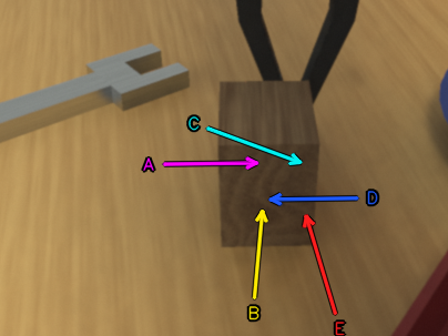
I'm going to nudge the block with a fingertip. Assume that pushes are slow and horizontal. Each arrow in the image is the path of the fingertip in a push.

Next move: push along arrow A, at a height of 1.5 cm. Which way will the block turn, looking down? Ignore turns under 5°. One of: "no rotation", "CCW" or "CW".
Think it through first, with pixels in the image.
The push goes from (164, 164) to (256, 162).
In the image, it goes mostly right.
The center of mass is at (265, 162). Projected to the push's height, it's at (265, 185).
The push's line passes above the center of mass.
Pushing right, above the center of mass, turns it clockwise.
Answer: CW
